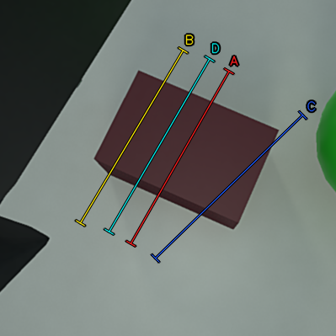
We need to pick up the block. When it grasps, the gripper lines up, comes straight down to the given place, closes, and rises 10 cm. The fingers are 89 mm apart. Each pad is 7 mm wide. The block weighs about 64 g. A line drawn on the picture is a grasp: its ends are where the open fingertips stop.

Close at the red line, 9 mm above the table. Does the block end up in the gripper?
Yes.
